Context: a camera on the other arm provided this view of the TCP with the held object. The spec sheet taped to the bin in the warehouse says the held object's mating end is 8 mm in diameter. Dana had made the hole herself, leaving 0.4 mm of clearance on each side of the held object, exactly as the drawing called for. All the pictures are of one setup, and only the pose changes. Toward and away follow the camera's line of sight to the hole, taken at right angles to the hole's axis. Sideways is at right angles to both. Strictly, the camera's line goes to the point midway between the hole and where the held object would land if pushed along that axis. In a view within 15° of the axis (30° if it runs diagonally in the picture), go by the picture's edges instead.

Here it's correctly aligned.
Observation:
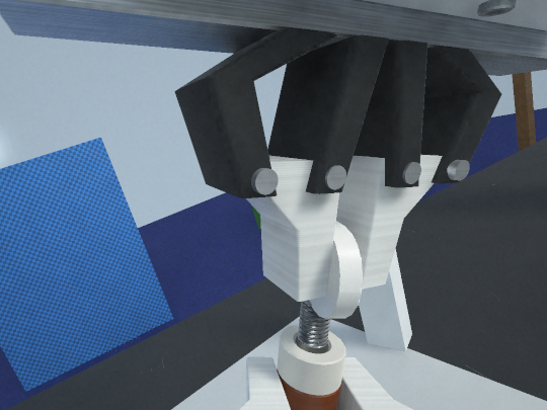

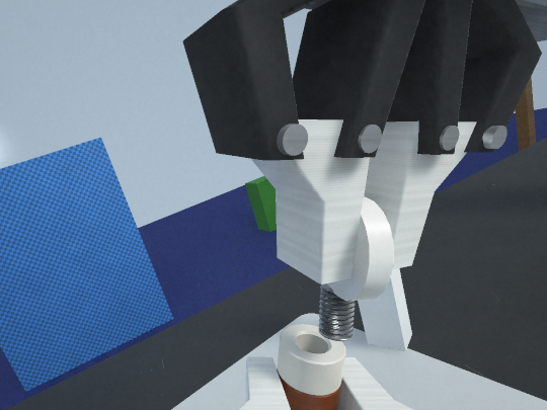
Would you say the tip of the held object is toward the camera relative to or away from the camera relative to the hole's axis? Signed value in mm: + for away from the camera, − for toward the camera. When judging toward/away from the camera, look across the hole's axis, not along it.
-5
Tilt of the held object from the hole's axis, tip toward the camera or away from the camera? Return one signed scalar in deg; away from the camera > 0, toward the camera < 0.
-4.1
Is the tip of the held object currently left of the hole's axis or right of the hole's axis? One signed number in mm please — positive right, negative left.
5
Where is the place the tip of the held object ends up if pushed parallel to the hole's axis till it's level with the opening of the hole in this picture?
[331, 359]

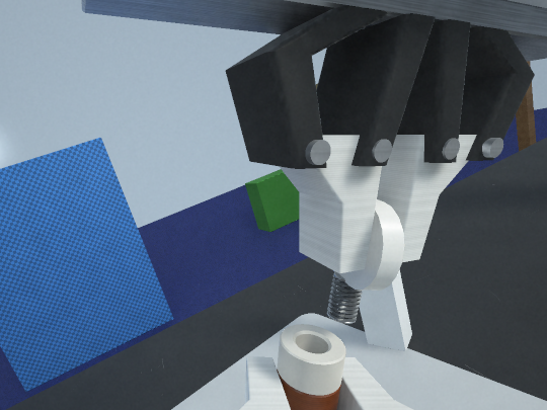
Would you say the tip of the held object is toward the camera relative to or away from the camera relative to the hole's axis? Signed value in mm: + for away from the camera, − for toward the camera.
8
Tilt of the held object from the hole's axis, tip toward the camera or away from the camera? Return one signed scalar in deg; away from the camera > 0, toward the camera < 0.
-2.1
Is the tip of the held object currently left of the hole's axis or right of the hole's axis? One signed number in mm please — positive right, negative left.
7
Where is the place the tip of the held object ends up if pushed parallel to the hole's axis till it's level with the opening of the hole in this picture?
[338, 332]

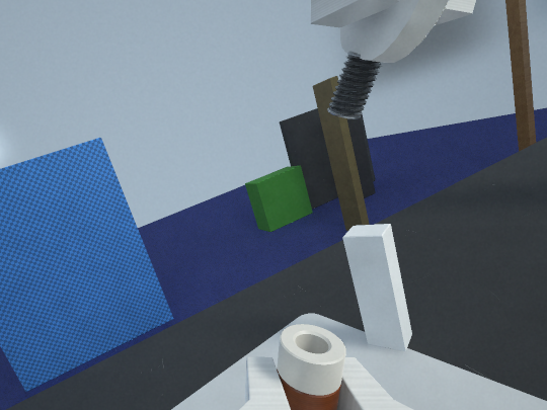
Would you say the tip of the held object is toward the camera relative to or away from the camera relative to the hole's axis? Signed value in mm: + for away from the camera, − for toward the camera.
7
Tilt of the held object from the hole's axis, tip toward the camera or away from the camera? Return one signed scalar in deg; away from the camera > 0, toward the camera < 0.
15.9
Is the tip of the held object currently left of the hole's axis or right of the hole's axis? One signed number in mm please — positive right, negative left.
1
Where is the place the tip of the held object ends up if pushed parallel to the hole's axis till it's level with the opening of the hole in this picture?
[316, 329]

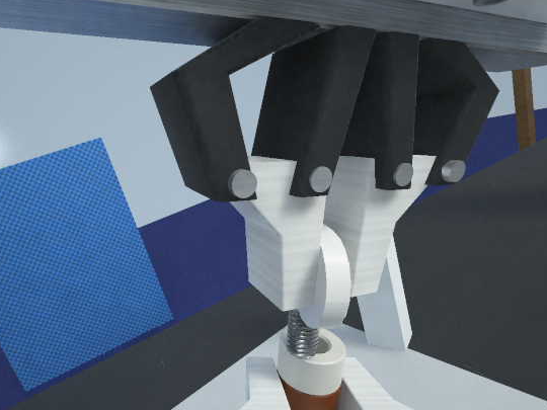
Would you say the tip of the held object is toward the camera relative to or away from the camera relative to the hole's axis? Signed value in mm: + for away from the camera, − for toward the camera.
-6
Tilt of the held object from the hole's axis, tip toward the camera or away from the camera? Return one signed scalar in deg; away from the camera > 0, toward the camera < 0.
0.0
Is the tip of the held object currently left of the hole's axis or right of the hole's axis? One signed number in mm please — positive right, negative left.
-3
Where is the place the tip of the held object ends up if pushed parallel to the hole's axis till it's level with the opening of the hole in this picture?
[300, 351]

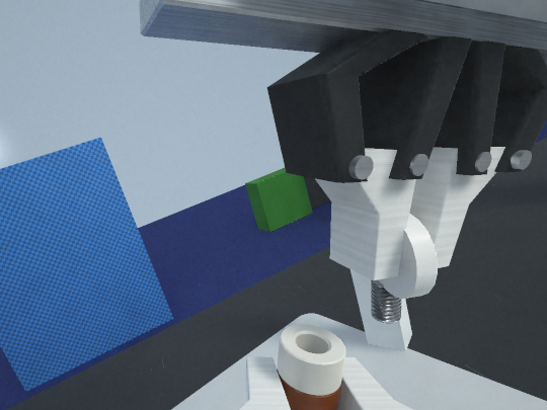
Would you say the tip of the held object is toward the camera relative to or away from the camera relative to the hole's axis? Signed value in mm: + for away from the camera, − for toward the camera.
20
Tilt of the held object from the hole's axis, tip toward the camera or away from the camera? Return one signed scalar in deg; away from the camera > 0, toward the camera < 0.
8.6
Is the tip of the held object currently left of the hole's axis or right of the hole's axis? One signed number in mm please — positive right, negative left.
17
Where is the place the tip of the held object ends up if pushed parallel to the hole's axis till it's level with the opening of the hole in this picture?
[384, 322]

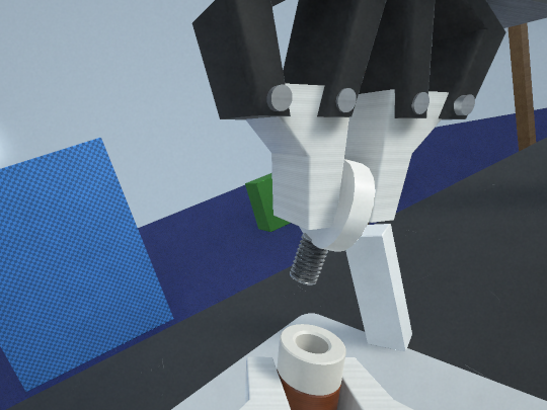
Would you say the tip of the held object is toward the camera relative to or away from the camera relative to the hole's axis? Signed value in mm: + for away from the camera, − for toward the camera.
7
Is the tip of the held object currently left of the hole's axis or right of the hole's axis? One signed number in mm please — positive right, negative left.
-4
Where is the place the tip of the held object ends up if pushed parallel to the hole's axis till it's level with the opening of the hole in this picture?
[297, 324]
